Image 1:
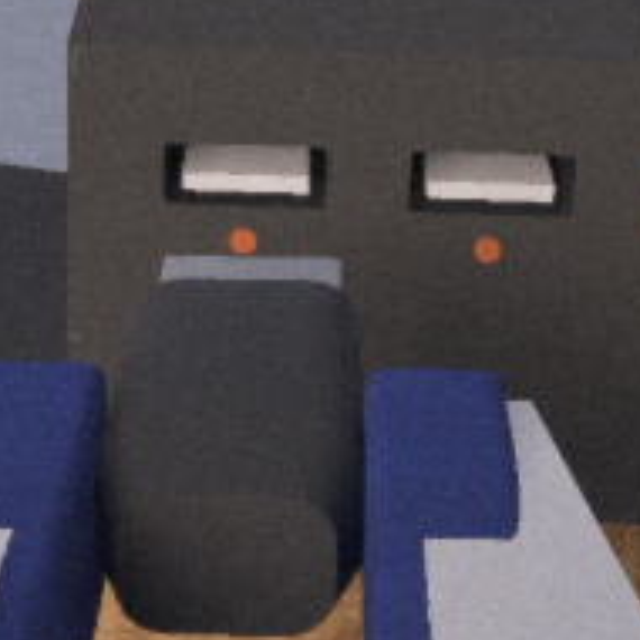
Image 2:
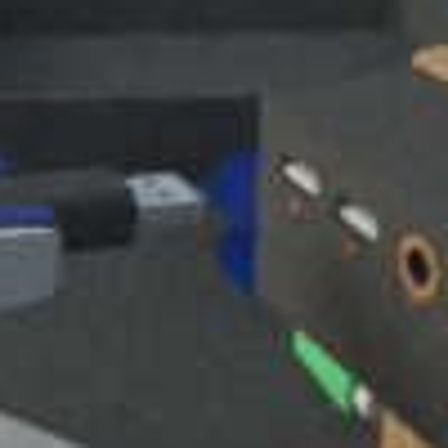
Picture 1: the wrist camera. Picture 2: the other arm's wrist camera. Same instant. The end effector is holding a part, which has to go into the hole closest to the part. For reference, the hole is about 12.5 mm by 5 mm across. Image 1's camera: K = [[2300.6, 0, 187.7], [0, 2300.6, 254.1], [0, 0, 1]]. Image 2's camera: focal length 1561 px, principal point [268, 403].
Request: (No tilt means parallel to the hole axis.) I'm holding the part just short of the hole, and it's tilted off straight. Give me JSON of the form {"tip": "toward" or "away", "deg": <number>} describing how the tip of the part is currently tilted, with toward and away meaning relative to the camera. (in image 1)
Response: {"tip": "away", "deg": 4.5}
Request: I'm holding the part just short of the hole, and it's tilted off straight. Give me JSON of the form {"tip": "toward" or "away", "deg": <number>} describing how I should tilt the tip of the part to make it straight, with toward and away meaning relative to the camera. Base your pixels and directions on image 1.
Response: {"tip": "toward", "deg": 4.5}
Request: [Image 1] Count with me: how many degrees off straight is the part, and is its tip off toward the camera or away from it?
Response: 4.5 degrees, away from the camera.
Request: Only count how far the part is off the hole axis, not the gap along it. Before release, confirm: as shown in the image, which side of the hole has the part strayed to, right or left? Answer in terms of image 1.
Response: Right
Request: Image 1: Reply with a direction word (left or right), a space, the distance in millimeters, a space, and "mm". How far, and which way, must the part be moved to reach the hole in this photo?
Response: left 0.9 mm
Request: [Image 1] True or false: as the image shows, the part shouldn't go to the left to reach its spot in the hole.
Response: False
